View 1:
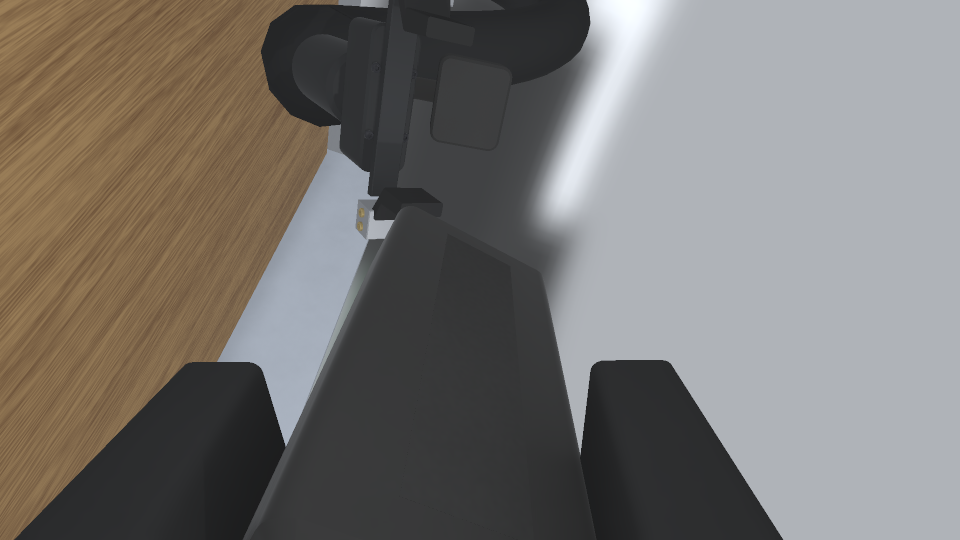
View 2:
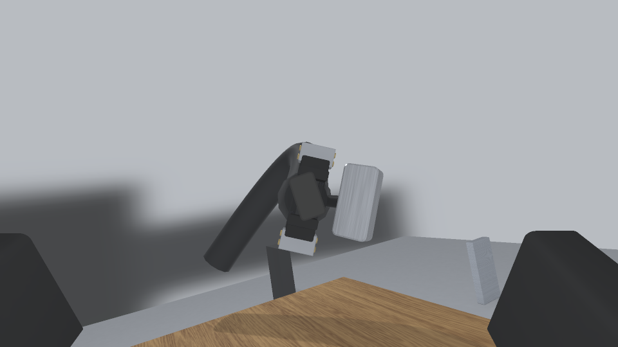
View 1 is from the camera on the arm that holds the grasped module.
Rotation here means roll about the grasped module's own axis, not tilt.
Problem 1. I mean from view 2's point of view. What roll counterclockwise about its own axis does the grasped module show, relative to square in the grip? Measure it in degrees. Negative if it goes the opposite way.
31

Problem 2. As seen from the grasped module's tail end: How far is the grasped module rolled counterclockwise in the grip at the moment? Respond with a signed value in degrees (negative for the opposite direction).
-31

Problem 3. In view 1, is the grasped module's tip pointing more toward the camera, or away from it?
away
